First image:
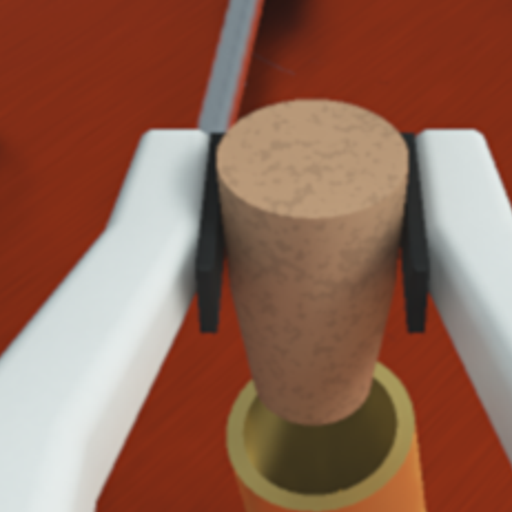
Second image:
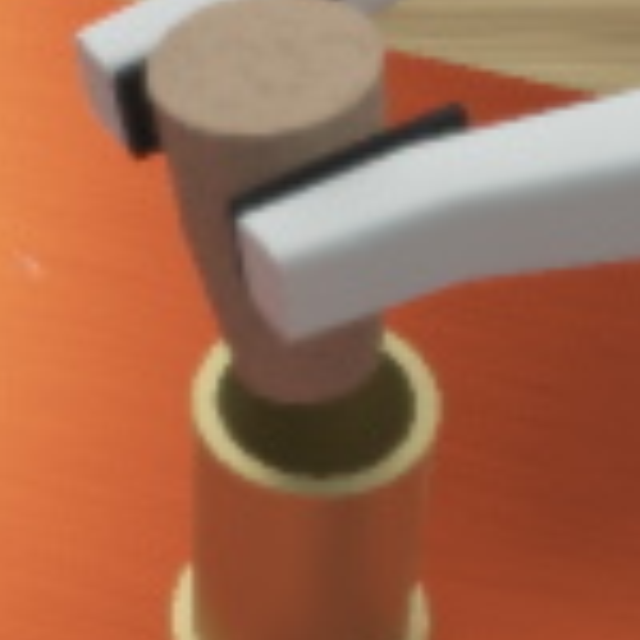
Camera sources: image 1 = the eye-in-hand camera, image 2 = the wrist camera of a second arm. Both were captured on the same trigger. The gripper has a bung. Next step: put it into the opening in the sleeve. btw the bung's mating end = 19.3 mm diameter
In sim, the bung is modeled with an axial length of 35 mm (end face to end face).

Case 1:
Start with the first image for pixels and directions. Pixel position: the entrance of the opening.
(319,425)

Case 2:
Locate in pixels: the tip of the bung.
(312,378)

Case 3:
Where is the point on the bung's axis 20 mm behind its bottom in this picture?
(312,260)

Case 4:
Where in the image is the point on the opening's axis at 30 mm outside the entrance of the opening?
(287,272)

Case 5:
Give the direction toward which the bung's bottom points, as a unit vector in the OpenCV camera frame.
[0.00, 0.81, 0.59]

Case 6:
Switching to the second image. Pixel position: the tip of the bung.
(306,349)

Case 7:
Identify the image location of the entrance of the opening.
(316,400)

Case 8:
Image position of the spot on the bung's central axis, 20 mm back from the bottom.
(283,192)

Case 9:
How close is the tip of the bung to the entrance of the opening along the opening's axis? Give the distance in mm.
8.1 mm

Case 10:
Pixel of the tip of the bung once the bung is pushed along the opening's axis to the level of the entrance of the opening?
(303,404)

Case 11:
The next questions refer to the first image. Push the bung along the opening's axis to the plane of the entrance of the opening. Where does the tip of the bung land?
(320,415)

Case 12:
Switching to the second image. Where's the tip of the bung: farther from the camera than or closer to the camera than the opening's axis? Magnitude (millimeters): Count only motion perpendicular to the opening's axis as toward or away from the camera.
0.7 mm closer

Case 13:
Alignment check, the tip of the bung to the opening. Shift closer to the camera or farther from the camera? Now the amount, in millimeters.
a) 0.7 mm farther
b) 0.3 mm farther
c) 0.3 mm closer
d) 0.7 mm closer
a

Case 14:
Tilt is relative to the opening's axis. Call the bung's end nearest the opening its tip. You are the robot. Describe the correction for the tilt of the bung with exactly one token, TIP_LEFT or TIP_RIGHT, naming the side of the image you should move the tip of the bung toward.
TIP_LEFT

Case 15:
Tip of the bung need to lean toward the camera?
No

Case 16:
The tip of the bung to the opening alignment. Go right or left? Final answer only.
Right

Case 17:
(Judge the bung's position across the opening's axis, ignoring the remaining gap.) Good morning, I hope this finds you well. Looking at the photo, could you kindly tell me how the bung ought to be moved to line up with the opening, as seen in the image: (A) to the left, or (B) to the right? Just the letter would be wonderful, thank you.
B
